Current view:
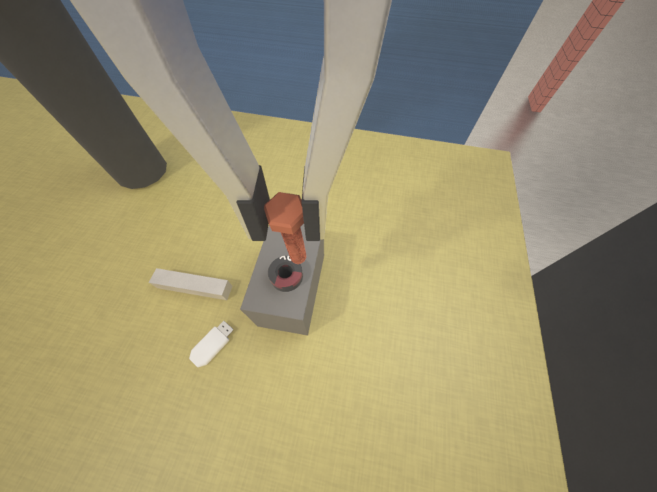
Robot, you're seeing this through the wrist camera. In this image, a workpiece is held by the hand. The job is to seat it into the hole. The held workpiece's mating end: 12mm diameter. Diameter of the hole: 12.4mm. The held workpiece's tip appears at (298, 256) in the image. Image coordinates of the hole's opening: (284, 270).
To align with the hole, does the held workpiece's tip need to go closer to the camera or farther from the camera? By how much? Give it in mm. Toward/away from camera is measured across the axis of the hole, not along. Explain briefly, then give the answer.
Lower end at (298, 256), hole at (284, 270)
Gap along the axis ≈ 26.4 mm
Pushed straight in, it lands at (301, 271)
Its miss has a component of 5.3 px closer to the camera
Scale that way ≈ 1.11 px/mm
Offset = 5.3 / 1.11 = 4.8 mm
Final answer: 4.8 mm farther

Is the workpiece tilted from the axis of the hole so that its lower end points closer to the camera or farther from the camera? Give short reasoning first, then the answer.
If it were straight, the workpiece would be seen about 28° from end-on
It's seen about 21° from end-on
Its back end leans 28 - 21 = 7° closer to the camera, so its lower end points farther from the camera
Final answer: farther

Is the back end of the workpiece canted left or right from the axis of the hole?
left
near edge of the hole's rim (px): (286, 277)
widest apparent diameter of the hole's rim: 15 px
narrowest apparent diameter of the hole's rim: 13 px
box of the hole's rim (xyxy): [277, 263, 292, 277]
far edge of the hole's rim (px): (283, 264)
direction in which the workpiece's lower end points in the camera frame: [-0.01, 0.38, 0.93]
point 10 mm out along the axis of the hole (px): (283, 265)
